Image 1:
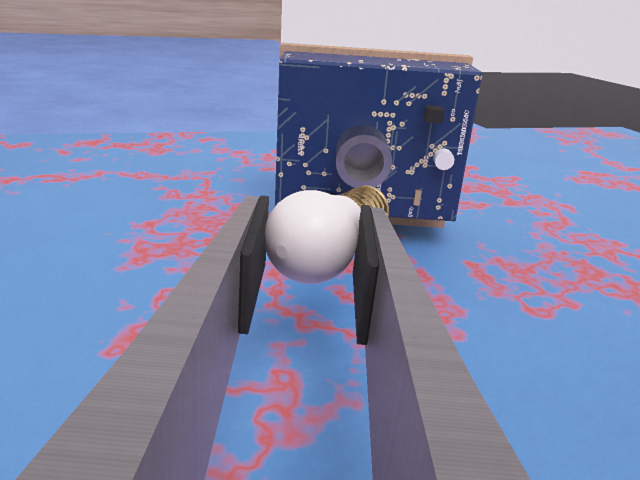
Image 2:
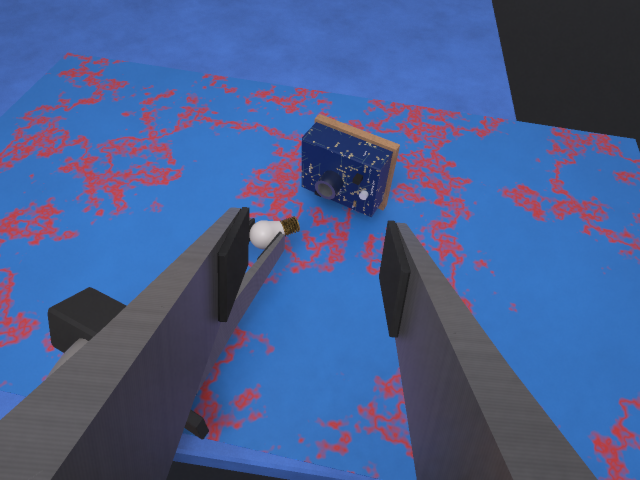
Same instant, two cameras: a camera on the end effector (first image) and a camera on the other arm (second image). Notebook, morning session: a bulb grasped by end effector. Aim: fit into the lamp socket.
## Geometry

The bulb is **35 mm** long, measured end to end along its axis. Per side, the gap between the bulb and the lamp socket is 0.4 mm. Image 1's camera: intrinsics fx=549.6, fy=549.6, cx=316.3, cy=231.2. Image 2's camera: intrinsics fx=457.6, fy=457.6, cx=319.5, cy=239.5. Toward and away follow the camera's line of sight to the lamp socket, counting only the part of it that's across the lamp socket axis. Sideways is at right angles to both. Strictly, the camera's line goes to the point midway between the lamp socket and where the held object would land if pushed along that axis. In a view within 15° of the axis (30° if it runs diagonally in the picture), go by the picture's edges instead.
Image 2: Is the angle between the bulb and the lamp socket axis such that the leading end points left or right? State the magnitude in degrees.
31° right
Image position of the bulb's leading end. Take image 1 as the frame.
(369, 207)
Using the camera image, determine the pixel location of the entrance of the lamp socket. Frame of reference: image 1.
(363, 162)
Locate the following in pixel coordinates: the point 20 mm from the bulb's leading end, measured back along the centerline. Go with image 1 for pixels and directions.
(323, 230)
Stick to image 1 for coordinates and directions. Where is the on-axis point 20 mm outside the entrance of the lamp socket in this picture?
(367, 183)
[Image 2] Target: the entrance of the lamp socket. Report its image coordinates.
(325, 190)
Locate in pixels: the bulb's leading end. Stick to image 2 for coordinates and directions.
(296, 223)
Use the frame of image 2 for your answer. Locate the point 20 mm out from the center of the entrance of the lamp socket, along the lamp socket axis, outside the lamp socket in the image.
(311, 206)
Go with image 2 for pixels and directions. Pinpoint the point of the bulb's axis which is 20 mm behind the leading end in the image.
(270, 232)
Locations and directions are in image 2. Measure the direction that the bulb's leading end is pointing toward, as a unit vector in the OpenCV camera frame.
[0.89, -0.32, 0.31]
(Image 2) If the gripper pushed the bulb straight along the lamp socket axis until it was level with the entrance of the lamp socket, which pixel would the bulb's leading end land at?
(324, 189)
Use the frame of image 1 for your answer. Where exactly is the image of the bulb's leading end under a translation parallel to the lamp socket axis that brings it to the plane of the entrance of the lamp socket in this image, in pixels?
(362, 160)
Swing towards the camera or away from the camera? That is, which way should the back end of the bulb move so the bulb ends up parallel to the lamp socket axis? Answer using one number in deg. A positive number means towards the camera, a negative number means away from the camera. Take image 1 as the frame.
-10
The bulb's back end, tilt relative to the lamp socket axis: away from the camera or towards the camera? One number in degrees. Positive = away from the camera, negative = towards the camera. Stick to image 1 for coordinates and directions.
-10
